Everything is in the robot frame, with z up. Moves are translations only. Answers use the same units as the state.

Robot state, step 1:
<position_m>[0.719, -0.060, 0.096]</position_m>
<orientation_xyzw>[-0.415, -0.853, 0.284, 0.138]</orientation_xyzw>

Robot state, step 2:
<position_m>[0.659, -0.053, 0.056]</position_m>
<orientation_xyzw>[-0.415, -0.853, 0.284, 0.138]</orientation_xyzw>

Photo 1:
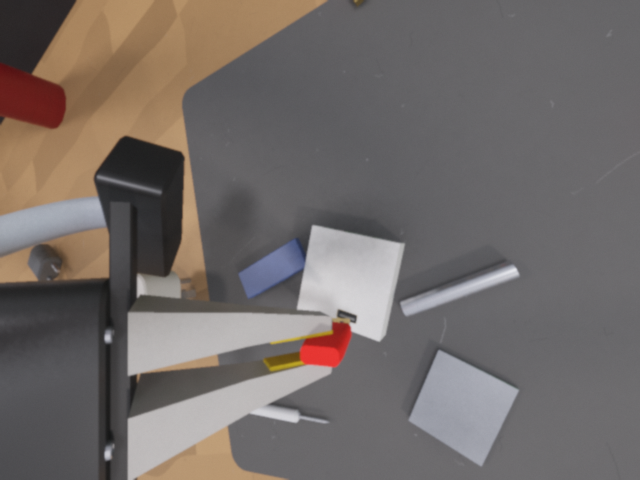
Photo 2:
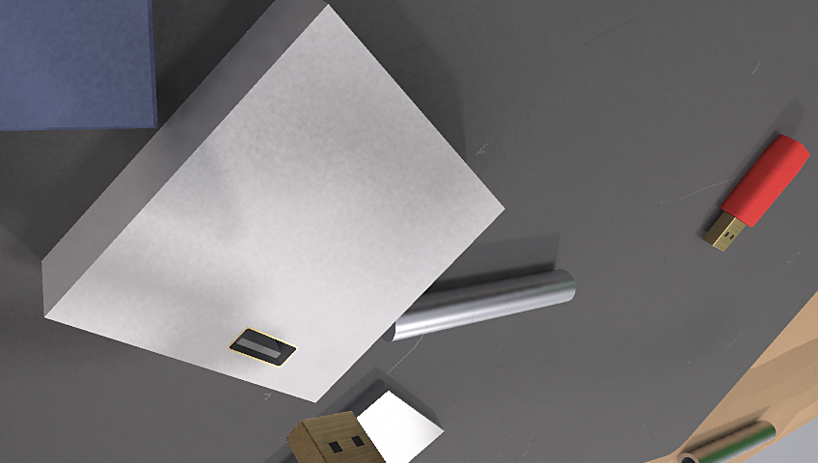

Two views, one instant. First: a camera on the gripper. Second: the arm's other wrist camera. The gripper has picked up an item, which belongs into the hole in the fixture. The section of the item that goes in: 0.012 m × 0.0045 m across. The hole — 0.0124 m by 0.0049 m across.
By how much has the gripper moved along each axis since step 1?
[-0.060, 0.007, -0.040]

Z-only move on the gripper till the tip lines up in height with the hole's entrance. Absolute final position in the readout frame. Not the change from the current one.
[0.659, -0.053, 0.037]
